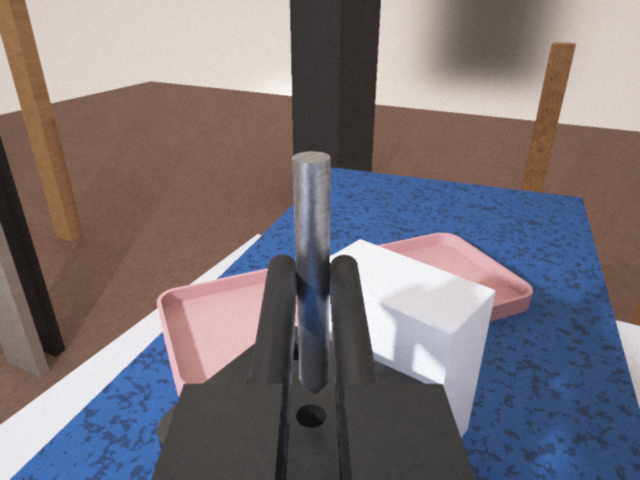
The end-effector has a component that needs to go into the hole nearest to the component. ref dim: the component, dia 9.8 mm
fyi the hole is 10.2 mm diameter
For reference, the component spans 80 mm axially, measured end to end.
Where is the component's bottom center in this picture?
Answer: (314, 391)

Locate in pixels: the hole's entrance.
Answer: (311, 415)

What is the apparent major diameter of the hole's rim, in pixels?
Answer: 30

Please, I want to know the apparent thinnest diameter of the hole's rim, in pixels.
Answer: 24

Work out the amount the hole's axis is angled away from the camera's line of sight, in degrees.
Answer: 43

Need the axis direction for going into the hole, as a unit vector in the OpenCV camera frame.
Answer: [0.00, 0.88, 0.47]

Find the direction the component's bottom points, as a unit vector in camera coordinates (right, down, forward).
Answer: [0.01, 0.88, 0.47]

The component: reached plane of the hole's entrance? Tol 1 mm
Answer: No

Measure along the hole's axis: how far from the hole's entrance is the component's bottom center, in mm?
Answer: 7.6 mm

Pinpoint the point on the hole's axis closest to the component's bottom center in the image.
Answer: (311, 399)

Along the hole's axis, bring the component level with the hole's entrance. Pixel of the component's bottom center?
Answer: (314, 408)

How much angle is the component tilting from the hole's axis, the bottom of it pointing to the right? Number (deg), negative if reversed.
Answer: 1

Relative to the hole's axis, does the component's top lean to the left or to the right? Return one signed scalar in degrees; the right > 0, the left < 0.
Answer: -1

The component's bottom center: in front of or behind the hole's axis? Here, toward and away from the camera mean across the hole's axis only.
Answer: Behind

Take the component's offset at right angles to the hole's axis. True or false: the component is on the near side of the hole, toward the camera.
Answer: False
